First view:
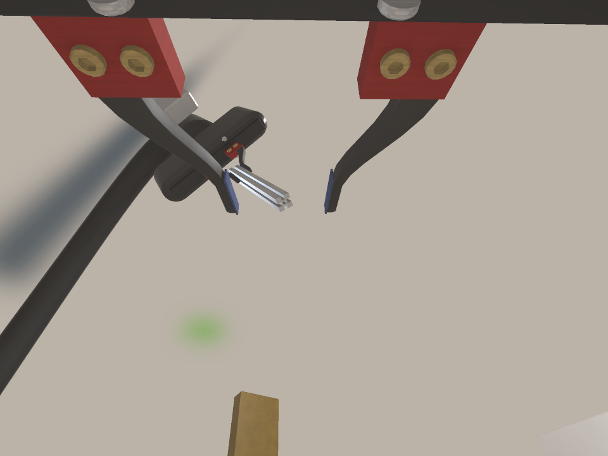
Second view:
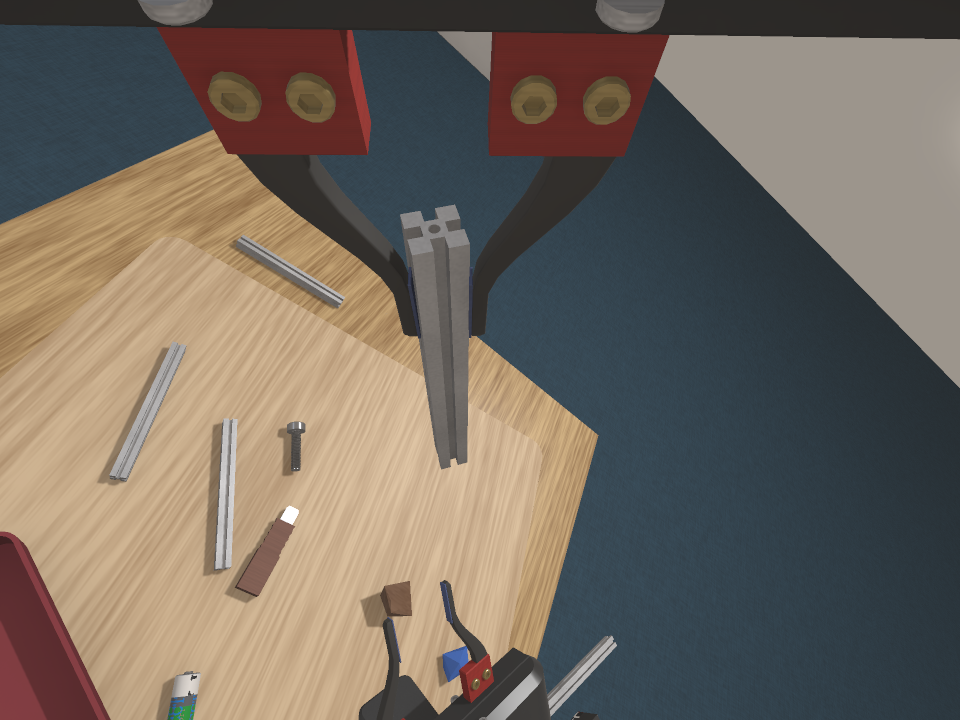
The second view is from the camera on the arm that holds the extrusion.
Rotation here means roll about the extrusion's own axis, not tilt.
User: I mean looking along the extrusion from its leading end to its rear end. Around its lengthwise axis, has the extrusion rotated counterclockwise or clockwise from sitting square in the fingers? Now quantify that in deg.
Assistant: clockwise, 14.8°

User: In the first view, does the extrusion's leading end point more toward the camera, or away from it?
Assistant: toward

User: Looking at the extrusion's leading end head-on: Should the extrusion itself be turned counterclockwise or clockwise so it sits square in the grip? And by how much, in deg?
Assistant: counterclockwise, 14.8°
